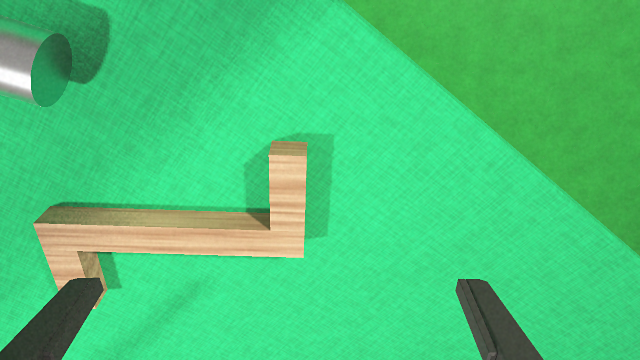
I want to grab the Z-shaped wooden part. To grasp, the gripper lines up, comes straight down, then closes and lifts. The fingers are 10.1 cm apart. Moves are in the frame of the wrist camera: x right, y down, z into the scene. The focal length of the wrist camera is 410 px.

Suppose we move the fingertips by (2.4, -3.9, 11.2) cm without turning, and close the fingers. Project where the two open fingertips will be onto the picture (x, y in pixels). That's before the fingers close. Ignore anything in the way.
(251, 162) and (431, 163)

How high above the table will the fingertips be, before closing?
0.3 cm

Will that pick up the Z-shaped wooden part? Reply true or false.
true
